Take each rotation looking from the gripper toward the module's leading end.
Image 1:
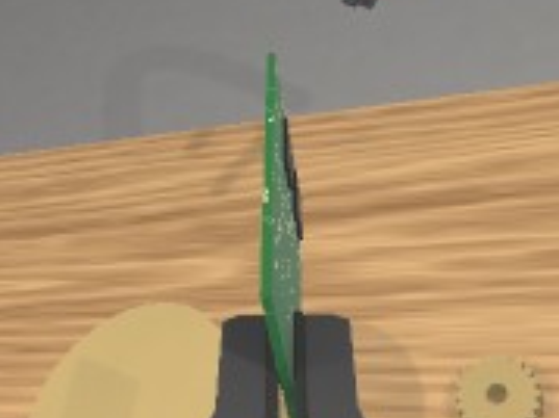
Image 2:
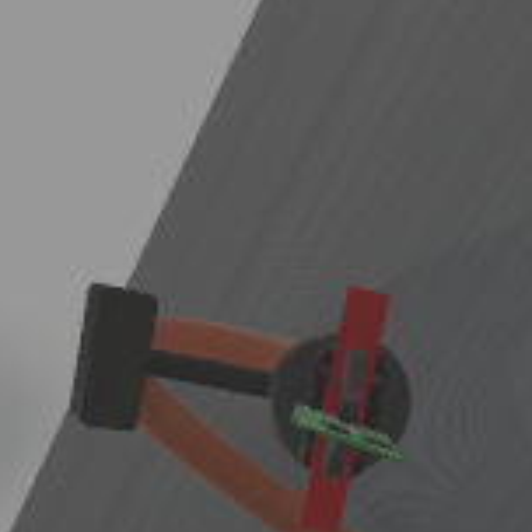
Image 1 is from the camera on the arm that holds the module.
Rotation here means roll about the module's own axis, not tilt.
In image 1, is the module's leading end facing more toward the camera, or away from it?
away
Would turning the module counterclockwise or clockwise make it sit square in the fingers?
clockwise
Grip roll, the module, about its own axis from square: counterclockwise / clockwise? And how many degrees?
counterclockwise, 8°
